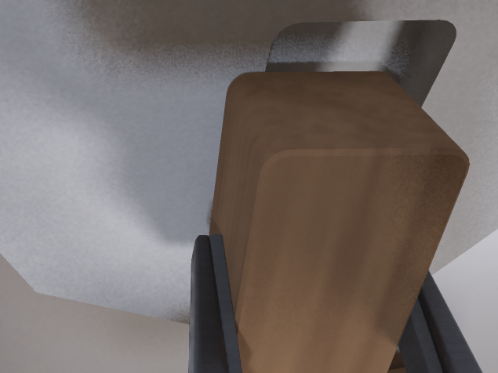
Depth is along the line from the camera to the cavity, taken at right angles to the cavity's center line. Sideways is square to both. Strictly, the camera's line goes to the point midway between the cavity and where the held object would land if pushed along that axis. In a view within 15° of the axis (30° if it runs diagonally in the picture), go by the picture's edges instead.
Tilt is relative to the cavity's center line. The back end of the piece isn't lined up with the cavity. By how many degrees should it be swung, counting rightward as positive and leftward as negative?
-7°

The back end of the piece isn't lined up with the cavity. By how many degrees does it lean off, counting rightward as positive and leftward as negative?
+7°

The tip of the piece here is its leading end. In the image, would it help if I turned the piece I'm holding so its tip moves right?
Yes

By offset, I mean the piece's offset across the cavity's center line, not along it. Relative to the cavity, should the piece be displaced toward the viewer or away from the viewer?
Toward the viewer

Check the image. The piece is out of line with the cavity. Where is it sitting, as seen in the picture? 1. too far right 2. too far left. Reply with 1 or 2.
2

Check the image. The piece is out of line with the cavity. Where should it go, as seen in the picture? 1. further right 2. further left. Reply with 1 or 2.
1

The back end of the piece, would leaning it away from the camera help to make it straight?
Yes

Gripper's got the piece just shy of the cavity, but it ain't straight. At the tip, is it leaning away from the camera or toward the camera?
Away
